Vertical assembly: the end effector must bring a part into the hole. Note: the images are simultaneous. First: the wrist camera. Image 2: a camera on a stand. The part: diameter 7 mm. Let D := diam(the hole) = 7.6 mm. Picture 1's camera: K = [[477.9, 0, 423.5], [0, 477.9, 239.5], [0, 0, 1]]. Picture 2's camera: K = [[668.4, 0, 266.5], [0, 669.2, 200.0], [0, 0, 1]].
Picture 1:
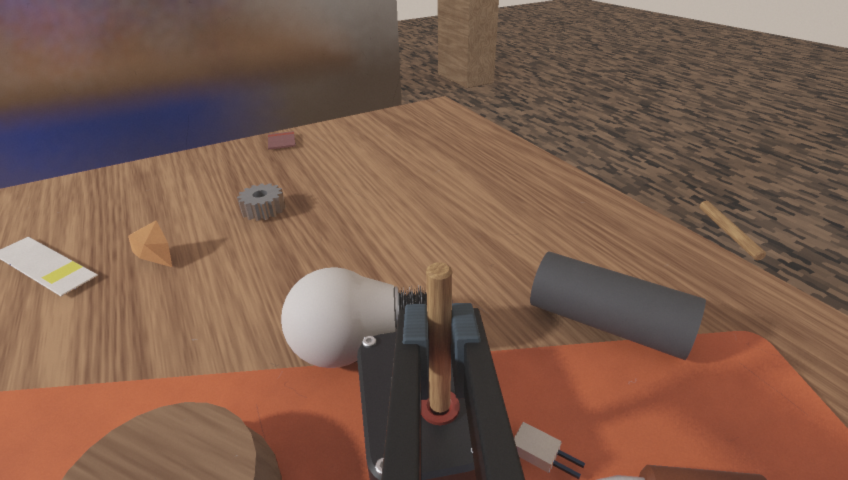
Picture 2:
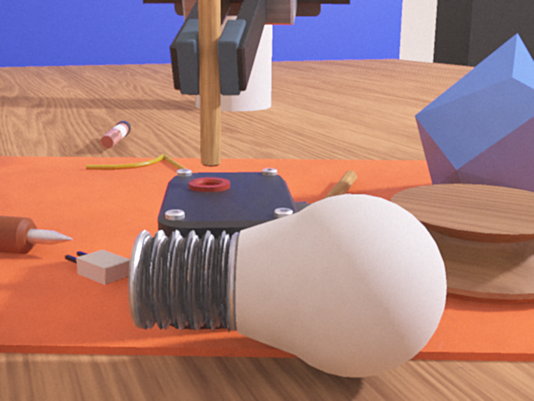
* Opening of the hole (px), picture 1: [439, 404]
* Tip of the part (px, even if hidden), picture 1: [440, 404]
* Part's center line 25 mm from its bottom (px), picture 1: [439, 355]
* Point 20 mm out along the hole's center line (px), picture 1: [439, 367]
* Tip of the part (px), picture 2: [210, 165]
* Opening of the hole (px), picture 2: [209, 182]
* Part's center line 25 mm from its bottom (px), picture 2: [210, 91]
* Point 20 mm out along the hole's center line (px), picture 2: [208, 123]
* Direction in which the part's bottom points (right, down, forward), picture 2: [-0.01, 0.97, 0.25]
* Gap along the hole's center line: 5.1 mm
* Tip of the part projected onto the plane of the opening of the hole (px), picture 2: [211, 179]
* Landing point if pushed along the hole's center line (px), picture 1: [440, 413]

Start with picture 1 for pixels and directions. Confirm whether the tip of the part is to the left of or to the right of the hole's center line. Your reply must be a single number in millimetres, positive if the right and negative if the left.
0.1

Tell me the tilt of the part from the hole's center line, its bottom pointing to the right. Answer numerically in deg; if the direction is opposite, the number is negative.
0

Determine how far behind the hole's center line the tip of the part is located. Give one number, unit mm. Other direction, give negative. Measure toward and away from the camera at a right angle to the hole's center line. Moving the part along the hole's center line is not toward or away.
-3.6

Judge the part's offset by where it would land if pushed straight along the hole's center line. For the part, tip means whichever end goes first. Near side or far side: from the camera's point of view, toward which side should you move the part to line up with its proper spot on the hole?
Far side

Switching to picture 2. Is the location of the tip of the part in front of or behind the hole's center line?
Behind
